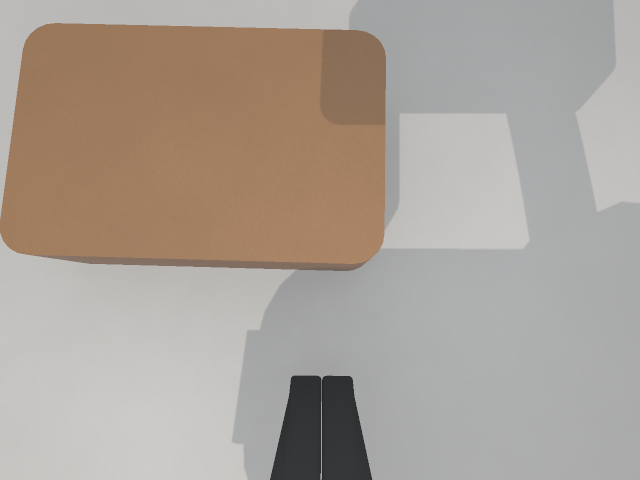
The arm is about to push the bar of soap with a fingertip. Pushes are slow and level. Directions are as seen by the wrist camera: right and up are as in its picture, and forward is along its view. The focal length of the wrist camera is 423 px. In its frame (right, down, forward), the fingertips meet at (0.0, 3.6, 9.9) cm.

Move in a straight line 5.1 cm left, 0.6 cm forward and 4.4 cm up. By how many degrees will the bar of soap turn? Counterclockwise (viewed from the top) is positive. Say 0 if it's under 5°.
-22

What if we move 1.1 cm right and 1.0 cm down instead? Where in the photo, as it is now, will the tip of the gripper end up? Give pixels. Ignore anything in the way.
(369, 433)
